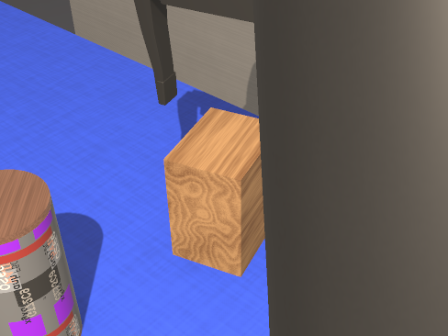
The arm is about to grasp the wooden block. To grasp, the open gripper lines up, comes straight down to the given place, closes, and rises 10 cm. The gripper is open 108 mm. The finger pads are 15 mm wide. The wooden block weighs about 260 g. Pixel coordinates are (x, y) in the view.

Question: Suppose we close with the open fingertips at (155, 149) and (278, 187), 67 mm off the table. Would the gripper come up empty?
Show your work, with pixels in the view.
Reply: Way in: clear.
The fingers overlap it by 27 mm from their tips.
Width at the pads: 60 mm
Once gripped, the pads press on it head-on.
Weight: about 260 g
Center of mass: (225, 191), 1 mm horizontally from the middle of where it's gripped
The pads can hold that.
Answer: No.
